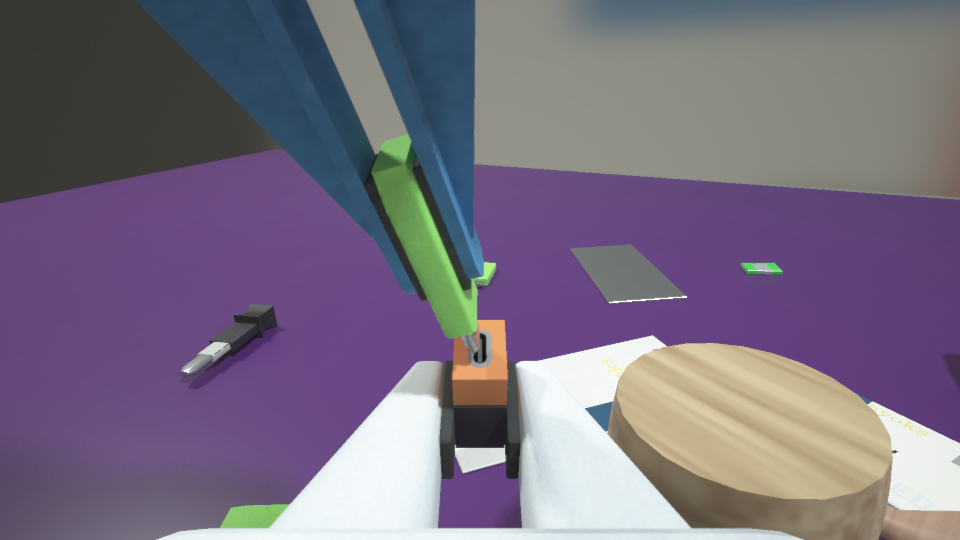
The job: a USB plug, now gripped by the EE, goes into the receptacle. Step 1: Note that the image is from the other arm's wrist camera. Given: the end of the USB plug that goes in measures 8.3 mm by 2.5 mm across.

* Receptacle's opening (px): (480, 347)
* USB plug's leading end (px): (473, 339)
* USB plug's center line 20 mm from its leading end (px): (440, 261)
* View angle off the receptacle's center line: 43°
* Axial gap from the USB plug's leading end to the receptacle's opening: 3.6 mm
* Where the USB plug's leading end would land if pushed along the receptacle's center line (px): (473, 351)
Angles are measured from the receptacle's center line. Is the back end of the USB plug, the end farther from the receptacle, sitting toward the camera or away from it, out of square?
Away from it
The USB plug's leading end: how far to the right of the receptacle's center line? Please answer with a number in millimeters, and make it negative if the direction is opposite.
-1.2
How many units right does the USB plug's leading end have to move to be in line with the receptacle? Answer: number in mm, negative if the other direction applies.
1.2
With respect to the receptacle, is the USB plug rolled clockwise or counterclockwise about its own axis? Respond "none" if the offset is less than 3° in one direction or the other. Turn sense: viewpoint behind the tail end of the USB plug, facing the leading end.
none
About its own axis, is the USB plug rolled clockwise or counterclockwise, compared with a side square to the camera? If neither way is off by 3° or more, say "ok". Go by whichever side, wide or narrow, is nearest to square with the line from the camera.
Clockwise
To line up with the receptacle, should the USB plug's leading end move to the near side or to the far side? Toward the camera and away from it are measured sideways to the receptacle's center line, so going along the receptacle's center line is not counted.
Far side
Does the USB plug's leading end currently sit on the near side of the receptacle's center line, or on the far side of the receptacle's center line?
Near side
